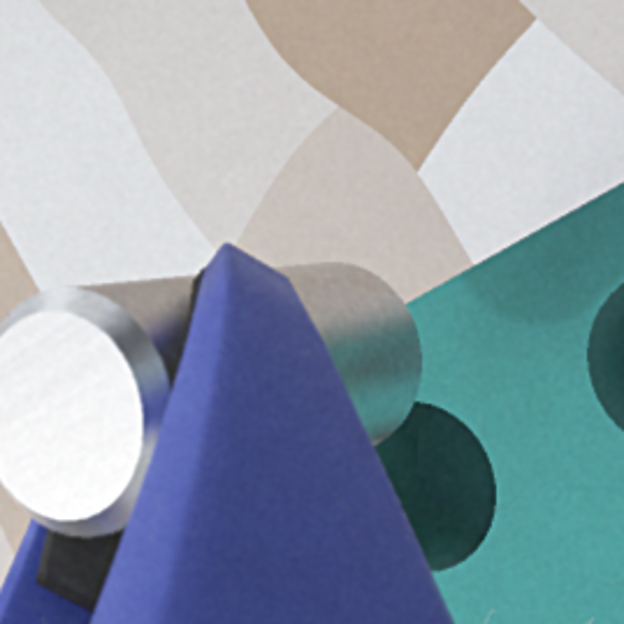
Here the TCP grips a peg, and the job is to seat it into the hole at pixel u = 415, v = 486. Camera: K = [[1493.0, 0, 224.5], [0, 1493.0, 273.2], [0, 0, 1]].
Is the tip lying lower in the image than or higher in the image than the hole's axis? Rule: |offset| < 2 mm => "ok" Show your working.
Tip at (343, 355), hole at (415, 486)
Gap along the axis ≈ 22.7 mm
Pushed straight in, it lands at (424, 338)
Its miss has a component of 139.2 px toward the top of the picture
Scale that way ≈ 7.63 px/mm
Offset = 139.2 / 7.63 = 18.2 mm
Answer: Higher

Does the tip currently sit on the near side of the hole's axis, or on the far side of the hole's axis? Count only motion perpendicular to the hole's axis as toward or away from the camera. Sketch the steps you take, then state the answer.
Tip at (343, 355), hole at (415, 486)
Gap along the axis ≈ 22.7 mm
Pushed straight in, it lands at (424, 338)
Its miss has a component of 53.6 px to the near side
Scale that way ≈ 6.8 px/mm
Offset = 53.6 / 6.8 = 7.9 mm
Answer: Near side

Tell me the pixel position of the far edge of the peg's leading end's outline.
(280, 376)

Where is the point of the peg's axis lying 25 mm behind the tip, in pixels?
(229, 379)

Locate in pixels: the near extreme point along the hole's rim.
(491, 466)

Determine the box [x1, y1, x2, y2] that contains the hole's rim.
[340, 401, 495, 572]

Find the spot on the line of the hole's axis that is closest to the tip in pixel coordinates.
(333, 519)
